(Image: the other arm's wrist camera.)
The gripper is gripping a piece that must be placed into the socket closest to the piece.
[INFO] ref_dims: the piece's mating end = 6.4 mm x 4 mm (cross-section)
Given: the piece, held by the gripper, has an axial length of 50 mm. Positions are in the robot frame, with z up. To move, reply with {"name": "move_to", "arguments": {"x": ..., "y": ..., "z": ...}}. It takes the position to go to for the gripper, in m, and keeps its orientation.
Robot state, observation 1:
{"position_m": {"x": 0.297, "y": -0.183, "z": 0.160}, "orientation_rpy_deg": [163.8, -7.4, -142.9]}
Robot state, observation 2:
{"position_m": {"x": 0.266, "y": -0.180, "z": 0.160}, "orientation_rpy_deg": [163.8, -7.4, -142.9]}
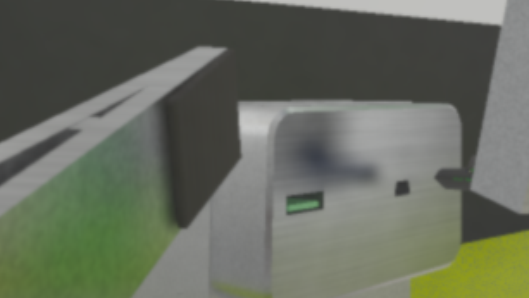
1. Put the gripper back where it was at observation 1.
{"name": "move_to", "arguments": {"x": 0.297, "y": -0.183, "z": 0.160}}

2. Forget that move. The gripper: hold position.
{"name": "move_to", "arguments": {"x": 0.266, "y": -0.180, "z": 0.160}}

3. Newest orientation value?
[163.8, -7.4, -142.9]
